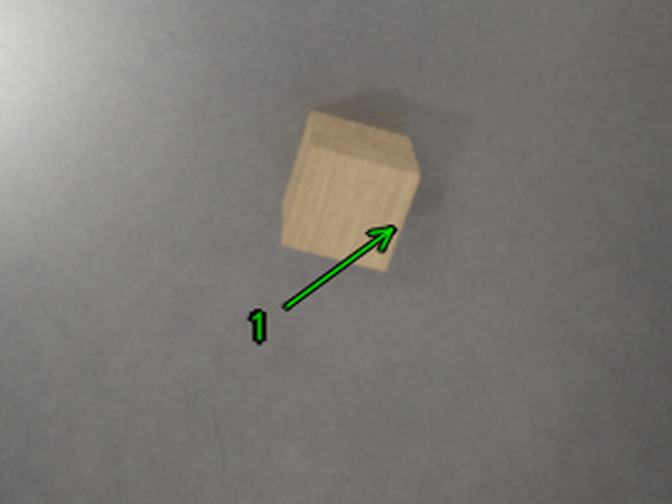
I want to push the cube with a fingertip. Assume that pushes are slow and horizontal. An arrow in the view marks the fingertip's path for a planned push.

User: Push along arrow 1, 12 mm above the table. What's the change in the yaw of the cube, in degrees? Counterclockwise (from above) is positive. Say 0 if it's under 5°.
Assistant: 34
